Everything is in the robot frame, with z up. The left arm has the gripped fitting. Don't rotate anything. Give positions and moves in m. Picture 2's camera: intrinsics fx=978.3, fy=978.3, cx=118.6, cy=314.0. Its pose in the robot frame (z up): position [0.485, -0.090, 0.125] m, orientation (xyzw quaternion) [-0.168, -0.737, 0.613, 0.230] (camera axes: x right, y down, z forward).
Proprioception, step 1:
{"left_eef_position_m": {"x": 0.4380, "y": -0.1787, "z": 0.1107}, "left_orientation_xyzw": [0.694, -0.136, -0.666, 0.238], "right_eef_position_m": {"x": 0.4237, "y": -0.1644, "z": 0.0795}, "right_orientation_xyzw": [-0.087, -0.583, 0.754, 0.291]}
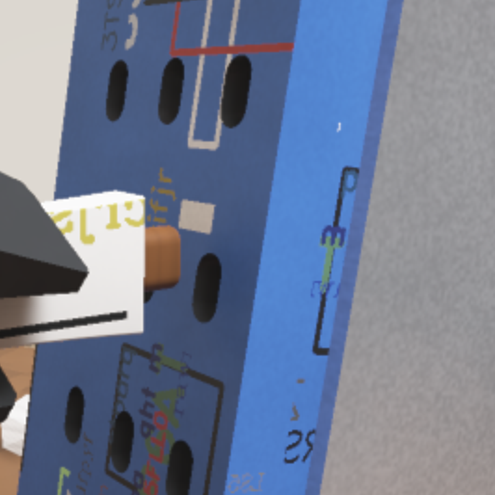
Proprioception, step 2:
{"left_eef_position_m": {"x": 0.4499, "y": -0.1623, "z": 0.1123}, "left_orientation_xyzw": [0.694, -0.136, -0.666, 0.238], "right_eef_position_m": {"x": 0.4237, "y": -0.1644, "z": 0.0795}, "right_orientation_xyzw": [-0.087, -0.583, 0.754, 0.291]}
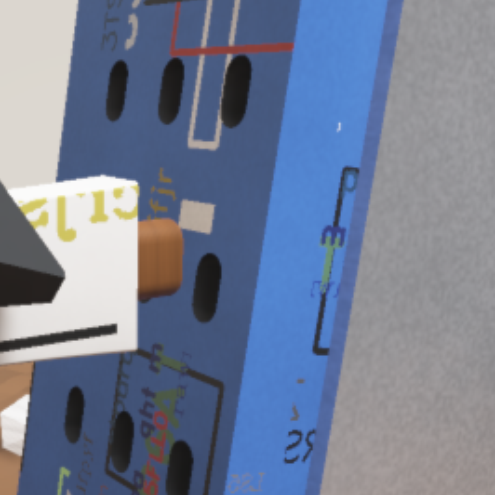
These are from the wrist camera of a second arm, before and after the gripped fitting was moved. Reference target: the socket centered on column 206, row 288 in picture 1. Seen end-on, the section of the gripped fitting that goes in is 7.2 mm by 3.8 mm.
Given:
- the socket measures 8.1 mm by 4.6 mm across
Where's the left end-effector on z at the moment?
0.1123 m

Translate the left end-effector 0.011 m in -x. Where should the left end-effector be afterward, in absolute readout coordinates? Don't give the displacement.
{"x": 0.4389, "y": -0.1623, "z": 0.1123}

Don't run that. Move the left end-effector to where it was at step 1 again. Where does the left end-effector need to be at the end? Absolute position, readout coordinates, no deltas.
{"x": 0.4380, "y": -0.1787, "z": 0.1107}
